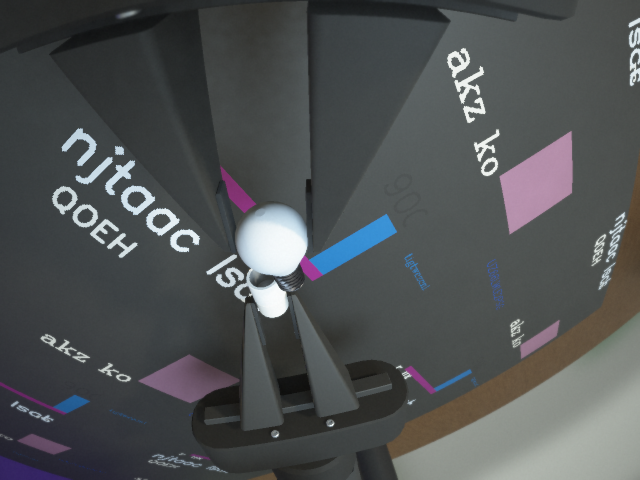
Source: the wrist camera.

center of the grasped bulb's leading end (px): x=291, y=280
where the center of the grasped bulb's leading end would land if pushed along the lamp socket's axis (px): x=294, y=290
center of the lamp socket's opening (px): x=262, y=275
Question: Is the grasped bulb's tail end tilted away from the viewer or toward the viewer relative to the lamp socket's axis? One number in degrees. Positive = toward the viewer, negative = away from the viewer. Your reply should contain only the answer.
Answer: -3
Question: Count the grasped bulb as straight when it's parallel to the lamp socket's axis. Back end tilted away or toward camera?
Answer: away
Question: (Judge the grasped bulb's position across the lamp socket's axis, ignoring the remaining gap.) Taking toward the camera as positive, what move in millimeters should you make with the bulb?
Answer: -13 mm
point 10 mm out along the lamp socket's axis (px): x=257, y=262
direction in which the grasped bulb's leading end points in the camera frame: [0.20, 0.64, 0.74]
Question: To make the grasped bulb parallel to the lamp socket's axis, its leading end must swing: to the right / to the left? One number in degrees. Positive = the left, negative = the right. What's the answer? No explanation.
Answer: +6
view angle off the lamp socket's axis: 37°
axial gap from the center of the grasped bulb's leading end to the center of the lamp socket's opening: 0.008 m
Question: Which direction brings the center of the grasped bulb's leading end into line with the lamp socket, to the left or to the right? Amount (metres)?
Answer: left, 0.011 m
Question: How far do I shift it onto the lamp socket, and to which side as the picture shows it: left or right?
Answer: 11 mm to the left
